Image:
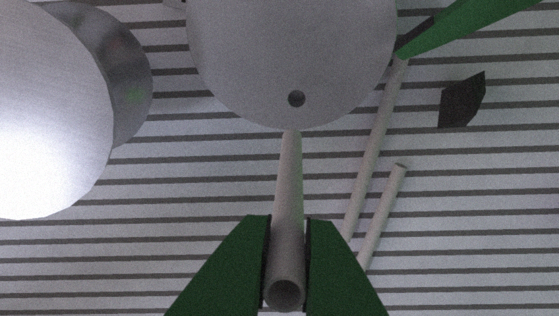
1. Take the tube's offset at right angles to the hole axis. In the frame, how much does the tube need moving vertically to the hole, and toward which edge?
5.5 mm, toward the top edge
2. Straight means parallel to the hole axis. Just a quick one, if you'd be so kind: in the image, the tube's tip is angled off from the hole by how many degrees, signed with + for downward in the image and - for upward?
+2°
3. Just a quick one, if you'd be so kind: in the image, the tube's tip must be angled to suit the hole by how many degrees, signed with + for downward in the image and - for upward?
-2°
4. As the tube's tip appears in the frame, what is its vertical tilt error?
Tip tilted down
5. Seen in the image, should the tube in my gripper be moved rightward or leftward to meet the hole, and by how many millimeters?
Rightward, 1.0 mm
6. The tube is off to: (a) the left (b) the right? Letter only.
a
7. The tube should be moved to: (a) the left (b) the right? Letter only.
b
